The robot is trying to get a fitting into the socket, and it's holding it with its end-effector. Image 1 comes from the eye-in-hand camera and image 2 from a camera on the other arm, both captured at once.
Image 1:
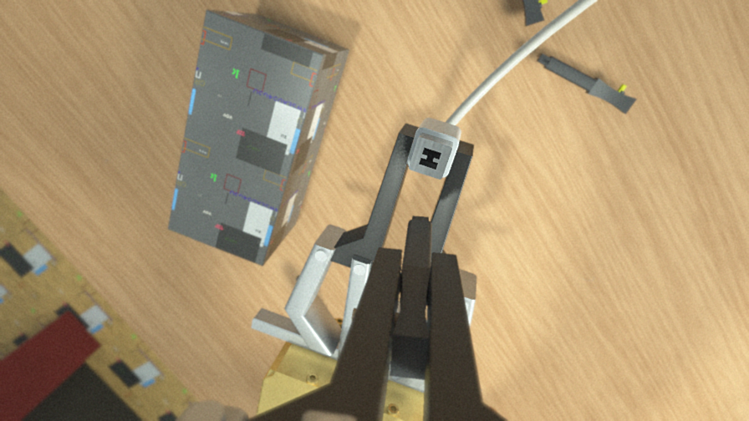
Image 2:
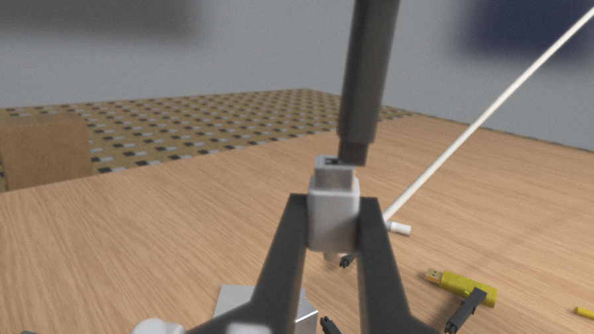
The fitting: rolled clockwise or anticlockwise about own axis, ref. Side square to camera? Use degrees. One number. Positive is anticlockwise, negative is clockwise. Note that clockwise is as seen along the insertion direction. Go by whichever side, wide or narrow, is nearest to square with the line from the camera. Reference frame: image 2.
17
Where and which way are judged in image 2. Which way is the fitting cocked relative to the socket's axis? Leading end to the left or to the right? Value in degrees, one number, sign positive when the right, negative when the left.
-5
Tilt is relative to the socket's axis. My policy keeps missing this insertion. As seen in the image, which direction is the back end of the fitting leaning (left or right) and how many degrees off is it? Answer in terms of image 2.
Right, 5 degrees
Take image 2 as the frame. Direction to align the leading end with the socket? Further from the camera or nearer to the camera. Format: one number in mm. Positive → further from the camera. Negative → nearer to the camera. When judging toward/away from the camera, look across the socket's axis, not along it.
18
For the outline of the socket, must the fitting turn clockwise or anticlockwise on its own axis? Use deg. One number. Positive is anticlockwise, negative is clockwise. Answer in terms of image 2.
-13
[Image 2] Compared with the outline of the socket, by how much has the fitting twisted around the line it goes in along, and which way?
Anticlockwise, 13°.
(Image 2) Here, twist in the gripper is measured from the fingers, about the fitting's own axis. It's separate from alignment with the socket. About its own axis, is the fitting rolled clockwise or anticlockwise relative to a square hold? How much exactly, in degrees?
0 degrees
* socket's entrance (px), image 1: [430, 158]
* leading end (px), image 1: [420, 223]
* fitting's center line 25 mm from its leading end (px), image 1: [416, 266]
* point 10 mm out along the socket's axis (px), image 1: [426, 168]
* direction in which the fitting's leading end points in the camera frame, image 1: [0.13, -0.39, 0.91]
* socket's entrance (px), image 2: [334, 161]
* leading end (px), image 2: [350, 162]
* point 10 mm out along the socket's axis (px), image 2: [336, 124]
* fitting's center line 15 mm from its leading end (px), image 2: [362, 90]
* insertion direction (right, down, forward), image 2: [0.00, 0.93, 0.36]
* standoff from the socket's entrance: 7 mm
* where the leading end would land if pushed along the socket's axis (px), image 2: [348, 190]
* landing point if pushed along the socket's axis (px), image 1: [422, 215]
